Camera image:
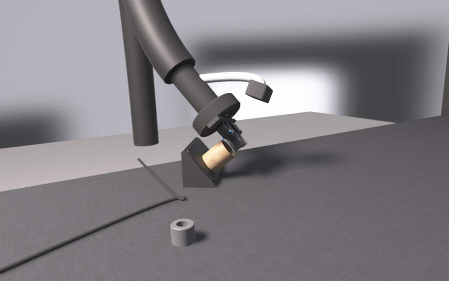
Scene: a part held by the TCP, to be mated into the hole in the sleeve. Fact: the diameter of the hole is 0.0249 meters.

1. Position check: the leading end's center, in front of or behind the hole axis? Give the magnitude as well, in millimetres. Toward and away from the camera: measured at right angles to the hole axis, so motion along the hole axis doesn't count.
Unclear from this view: somewhere between 26 mm in front and 2 mm behind. I'd look again from closer, or from another side.

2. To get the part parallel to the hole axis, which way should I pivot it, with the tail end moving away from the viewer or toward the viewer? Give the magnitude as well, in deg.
6 deg toward

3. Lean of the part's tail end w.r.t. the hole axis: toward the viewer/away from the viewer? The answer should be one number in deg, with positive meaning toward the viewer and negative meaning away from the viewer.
-6

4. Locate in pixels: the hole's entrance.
(228, 148)

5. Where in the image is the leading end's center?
(230, 145)

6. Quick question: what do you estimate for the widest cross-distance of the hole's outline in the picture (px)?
16

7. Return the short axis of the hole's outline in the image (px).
4

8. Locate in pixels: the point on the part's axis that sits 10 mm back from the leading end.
(236, 141)

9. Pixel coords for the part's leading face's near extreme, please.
(230, 146)

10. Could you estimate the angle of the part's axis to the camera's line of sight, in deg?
84

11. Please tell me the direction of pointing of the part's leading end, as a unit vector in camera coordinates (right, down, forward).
[-0.77, 0.63, 0.11]

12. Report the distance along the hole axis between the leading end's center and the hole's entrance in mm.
7 mm

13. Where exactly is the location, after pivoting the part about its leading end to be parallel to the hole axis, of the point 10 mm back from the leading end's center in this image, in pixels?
(235, 141)

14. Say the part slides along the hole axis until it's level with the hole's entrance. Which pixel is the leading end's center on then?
(227, 148)

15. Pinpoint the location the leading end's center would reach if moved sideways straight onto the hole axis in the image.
(231, 145)
